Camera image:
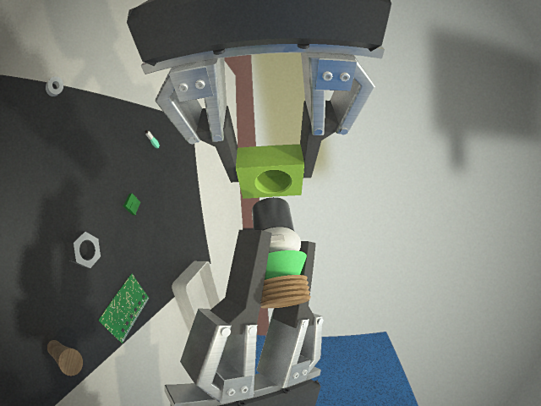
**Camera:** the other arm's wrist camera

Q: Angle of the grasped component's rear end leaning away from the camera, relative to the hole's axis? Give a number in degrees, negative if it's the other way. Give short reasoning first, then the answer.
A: If it were straight, the grasped component would be seen about 56° from end-on
It's seen about 58° from end-on
Its rear end leans 58 - 56 = 2° away from the camera, so its tip points toward the camera
So: +2

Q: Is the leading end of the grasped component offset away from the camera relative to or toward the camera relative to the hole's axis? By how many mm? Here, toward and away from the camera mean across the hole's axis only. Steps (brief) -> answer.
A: Tip at (270, 207), hole at (273, 182)
Gap along the axis ≈ 22.9 mm
Pushed straight in, it lands at (269, 181)
Its miss has a component of 1.9 px toward the camera
Scale that way ≈ 0.91 px/mm
Offset = 1.9 / 0.91 = 2.1 mm
So: Toward, 2.1 mm

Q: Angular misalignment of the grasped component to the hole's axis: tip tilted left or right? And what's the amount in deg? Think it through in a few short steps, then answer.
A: Tip at (270, 207)
50 mm back along its center line: (282, 283)
If it were straight, that would be at (273, 283)
The difference has a component of 8.5 px right
At about 1.82 px/mm, that's 8.5 / 1.82 = 4.7 mm
Its rear end leans asin(4.7 / 50) = 5° that way, so its tip points left
So: Left, 5°

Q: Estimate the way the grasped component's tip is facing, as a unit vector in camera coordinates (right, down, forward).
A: [-0.13, -0.83, 0.54]
